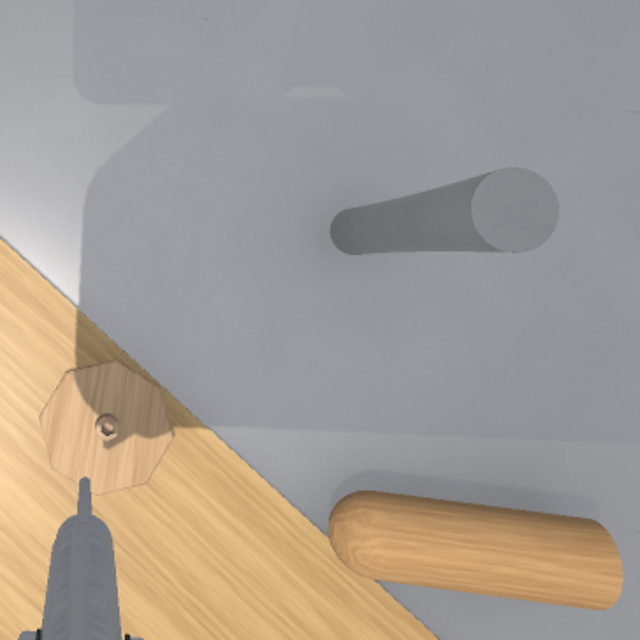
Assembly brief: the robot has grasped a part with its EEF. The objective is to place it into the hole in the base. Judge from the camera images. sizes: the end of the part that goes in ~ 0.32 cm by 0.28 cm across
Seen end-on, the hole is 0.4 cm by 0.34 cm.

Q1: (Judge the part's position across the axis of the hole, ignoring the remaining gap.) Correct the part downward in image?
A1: No
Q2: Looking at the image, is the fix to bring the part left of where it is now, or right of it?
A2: The fix is to bring it right.
